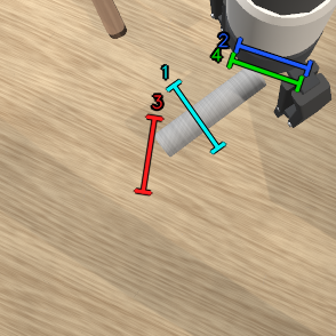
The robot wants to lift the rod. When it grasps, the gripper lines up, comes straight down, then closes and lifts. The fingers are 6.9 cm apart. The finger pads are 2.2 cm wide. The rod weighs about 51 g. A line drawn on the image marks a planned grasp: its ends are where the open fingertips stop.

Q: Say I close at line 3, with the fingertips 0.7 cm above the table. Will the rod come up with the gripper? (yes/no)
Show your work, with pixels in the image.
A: Open fingertips: (143, 191) and (154, 117)
Way in: clear.
The fingers overlap it by 1.8 cm from their tips.
They only catch its edge, so the first finger pushes it aside.
Answer: no
